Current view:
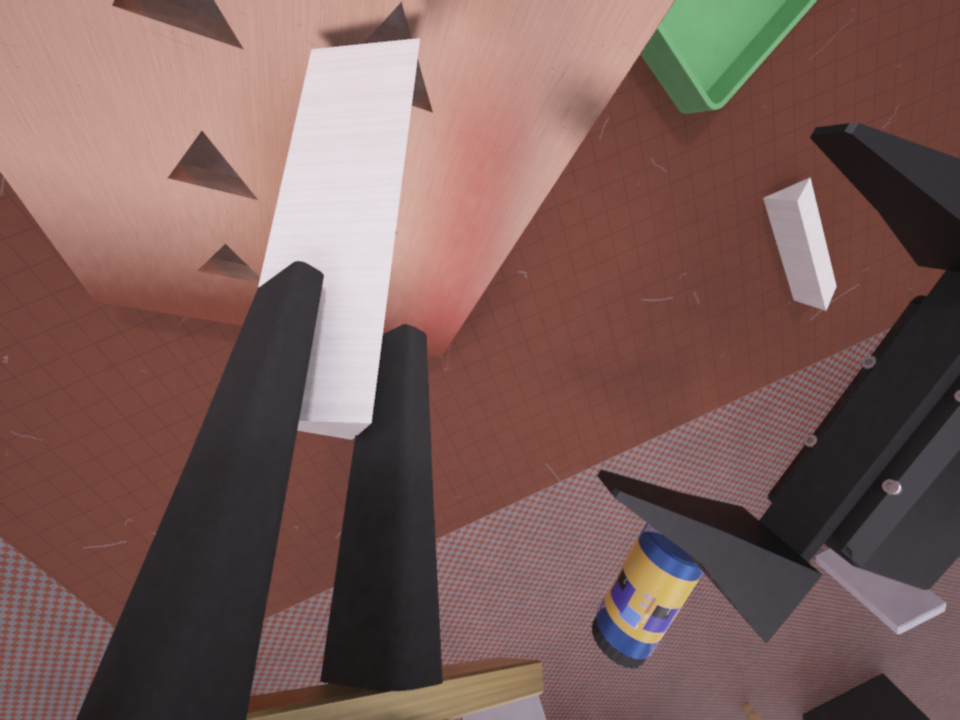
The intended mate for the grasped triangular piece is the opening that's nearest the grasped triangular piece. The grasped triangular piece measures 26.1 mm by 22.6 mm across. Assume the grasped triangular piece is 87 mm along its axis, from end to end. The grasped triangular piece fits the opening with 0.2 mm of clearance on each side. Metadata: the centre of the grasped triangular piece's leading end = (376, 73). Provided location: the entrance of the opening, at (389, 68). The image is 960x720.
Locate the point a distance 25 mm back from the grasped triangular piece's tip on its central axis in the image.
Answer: (363, 156)
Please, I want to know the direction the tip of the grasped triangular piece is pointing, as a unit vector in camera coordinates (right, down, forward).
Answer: [0.05, -0.95, 0.30]
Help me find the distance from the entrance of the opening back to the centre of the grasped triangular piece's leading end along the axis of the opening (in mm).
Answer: 3.4
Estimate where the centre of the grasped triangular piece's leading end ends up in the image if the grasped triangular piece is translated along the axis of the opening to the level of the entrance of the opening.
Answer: (377, 65)
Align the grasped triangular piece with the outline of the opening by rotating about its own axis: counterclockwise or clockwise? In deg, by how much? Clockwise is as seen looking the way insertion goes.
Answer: 32 deg counterclockwise
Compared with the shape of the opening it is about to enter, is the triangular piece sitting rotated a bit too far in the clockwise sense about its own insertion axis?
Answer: Yes
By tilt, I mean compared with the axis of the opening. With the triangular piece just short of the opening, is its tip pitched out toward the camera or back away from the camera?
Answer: Out toward the camera
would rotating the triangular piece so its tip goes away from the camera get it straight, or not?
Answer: yes
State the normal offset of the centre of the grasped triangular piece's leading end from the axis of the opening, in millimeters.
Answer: 2.8
